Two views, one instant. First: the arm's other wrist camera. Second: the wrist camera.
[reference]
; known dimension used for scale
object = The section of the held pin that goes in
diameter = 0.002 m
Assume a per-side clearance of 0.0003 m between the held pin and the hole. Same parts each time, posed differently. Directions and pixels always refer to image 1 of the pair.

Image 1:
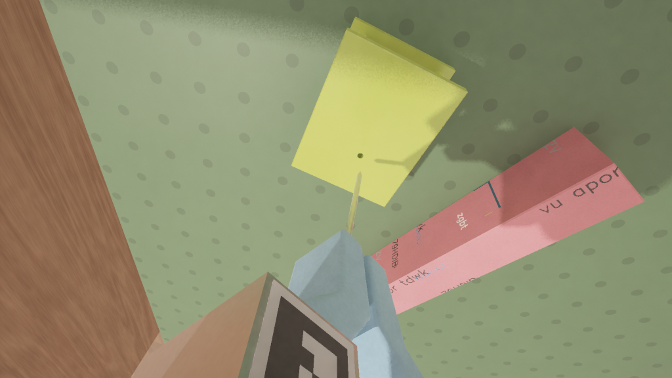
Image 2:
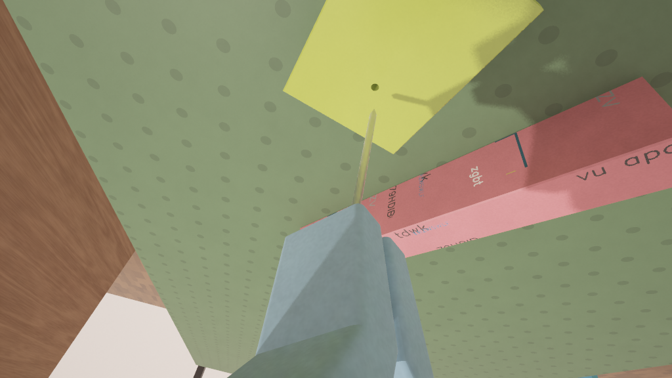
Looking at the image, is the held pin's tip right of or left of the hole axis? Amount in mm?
right, 1 mm

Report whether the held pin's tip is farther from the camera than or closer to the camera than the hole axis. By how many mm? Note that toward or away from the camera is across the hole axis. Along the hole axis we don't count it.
farther, 1 mm

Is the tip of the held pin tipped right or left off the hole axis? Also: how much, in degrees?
right, 1°

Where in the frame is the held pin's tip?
(360,171)

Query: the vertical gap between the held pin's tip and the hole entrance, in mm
10 mm

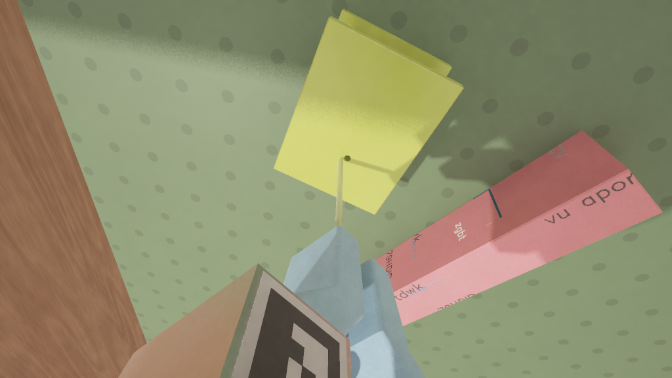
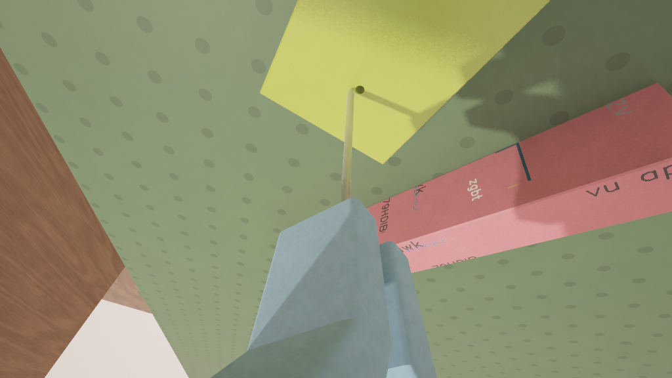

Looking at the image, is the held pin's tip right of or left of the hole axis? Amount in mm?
left, 3 mm

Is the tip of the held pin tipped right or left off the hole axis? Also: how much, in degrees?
left, 9°

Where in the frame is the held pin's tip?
(340,157)

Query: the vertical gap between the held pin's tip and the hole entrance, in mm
0 mm
